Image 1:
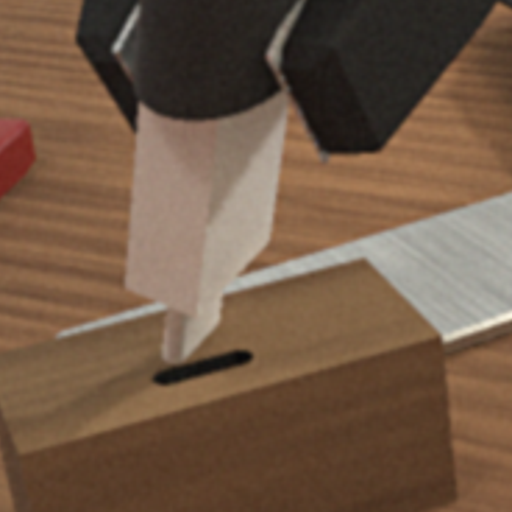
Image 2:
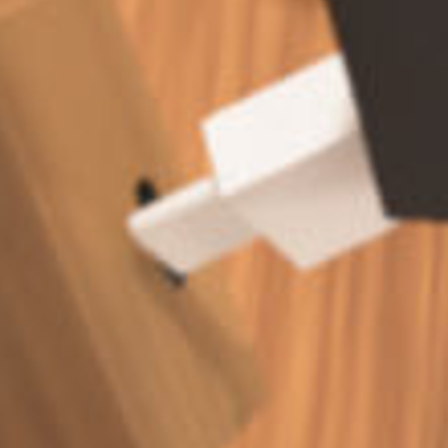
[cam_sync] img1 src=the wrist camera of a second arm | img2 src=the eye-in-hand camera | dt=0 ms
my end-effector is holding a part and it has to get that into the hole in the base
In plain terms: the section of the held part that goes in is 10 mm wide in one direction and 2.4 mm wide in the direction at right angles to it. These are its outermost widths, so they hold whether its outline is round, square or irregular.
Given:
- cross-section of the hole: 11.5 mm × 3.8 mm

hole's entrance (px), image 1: (203, 367)
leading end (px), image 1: (191, 338)
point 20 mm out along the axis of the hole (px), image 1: (176, 199)
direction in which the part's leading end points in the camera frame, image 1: [-0.17, 0.79, 0.59]
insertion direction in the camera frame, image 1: [0.08, 0.90, 0.42]
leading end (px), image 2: (155, 246)
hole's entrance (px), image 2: (161, 233)
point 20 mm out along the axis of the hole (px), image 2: (342, 191)
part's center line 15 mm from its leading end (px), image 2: (295, 177)
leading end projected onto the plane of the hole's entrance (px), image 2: (141, 249)
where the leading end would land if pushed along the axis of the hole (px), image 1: (193, 351)

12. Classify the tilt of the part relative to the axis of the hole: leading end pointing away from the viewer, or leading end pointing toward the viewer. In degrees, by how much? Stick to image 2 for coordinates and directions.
14° toward

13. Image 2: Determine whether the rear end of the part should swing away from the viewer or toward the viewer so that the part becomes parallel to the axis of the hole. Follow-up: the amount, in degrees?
14° toward

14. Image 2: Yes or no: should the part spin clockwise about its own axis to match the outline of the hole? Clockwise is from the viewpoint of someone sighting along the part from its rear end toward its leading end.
yes

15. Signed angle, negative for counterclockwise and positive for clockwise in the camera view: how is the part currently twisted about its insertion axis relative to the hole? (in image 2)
-44°

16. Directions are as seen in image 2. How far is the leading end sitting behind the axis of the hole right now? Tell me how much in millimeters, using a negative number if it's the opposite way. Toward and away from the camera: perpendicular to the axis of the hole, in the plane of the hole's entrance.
-3.9

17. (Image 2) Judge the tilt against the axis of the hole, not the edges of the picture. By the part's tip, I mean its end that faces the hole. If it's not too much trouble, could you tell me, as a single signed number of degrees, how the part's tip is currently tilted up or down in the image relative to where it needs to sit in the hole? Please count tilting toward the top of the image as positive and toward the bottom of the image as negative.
-13°

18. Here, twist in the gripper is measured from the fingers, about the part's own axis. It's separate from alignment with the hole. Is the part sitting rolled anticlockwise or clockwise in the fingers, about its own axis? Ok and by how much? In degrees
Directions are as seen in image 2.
0°
